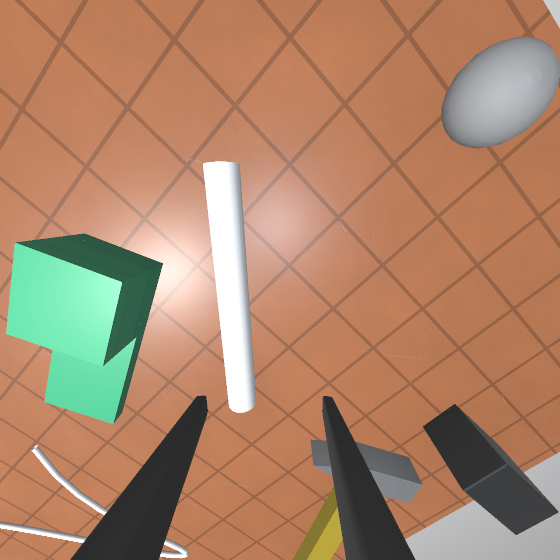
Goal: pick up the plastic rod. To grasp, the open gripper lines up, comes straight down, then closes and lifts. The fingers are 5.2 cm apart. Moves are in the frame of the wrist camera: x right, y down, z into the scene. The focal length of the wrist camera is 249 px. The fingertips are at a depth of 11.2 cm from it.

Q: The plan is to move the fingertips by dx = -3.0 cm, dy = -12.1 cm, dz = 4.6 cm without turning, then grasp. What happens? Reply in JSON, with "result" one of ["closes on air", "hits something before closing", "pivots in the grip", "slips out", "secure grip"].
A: {"result": "secure grip"}
